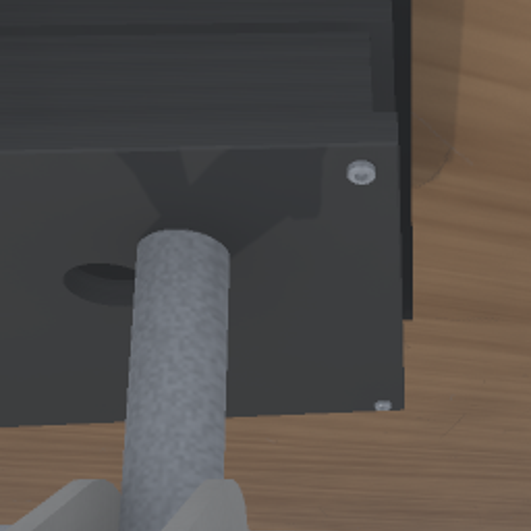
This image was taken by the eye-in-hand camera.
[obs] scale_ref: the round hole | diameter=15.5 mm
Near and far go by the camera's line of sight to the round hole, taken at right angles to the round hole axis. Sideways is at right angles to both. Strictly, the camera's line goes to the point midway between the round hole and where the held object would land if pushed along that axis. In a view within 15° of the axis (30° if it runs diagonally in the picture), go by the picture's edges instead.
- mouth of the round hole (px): [111, 285]
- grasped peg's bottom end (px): [184, 250]
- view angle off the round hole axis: 62°
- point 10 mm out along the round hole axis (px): [107, 337]
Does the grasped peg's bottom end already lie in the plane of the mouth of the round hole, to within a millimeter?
yes
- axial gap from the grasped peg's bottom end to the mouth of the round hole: 0.1 mm
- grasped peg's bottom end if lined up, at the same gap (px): [111, 286]
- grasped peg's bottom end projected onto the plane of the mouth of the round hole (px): [184, 249]
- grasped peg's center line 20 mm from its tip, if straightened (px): [179, 361]
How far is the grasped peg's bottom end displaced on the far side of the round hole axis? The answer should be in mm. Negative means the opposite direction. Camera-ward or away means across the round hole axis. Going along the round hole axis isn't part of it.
-15.3
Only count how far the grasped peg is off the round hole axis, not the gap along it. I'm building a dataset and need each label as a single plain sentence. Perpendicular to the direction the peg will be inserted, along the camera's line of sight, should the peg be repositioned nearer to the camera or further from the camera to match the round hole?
It should be repositioned further from the camera.
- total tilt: 0°
